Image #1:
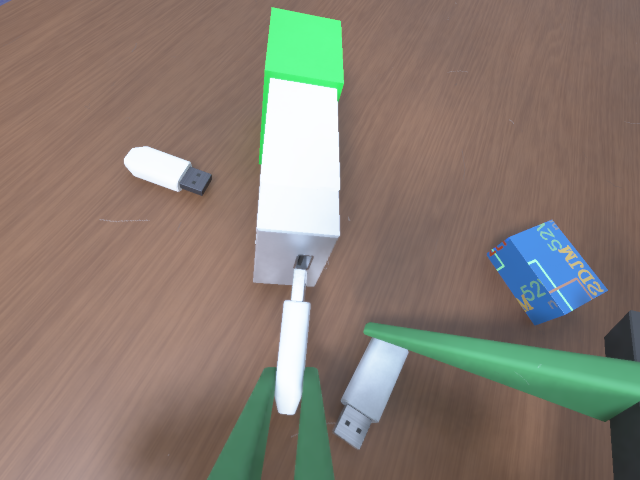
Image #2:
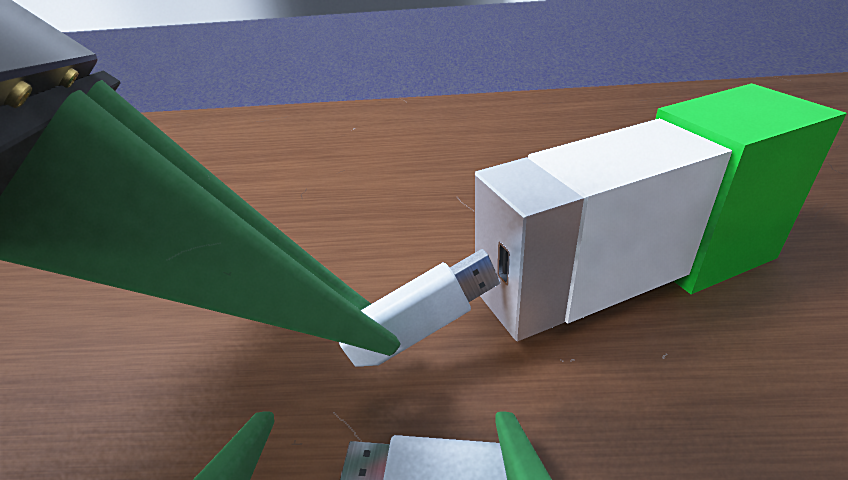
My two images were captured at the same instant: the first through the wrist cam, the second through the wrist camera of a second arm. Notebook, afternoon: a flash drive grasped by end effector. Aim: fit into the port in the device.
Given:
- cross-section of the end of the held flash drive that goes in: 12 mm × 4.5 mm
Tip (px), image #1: [300, 270]
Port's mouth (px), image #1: [303, 262]
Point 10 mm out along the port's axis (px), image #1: [302, 286]
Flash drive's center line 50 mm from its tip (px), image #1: [287, 407]
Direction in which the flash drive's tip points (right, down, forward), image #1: [0.09, -0.98, 0.19]
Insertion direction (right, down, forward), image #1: [0.00, -0.88, 0.47]
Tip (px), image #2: [491, 265]
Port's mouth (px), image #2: [503, 263]
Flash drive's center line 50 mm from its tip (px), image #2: [349, 350]
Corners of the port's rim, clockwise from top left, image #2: [500, 243], [508, 252], [506, 283], [498, 274]
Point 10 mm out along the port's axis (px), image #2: [474, 273]
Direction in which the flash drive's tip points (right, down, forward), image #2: [0.86, -0.50, 0.07]
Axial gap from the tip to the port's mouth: 4 mm
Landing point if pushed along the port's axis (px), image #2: [502, 262]
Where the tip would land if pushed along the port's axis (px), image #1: [301, 262]
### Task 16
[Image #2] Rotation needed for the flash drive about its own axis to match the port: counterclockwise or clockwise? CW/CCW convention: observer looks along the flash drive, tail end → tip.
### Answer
Clockwise
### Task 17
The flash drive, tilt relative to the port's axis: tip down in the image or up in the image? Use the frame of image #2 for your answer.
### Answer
Up
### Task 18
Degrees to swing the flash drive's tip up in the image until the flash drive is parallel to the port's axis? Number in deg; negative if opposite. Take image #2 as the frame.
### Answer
-11
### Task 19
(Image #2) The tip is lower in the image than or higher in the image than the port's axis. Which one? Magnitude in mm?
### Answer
Higher, 1 mm
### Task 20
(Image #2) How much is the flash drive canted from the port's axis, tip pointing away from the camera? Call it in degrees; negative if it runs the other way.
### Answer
-14
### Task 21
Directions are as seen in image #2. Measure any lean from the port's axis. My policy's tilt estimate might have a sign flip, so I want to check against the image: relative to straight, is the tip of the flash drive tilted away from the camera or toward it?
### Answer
The tip is tilted toward the camera.
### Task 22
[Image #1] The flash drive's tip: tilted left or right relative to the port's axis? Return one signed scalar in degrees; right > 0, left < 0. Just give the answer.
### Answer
4
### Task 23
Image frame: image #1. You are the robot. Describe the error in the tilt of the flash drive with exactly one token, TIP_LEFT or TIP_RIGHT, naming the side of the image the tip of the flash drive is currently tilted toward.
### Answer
TIP_RIGHT
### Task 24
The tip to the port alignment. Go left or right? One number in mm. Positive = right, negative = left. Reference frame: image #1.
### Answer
1
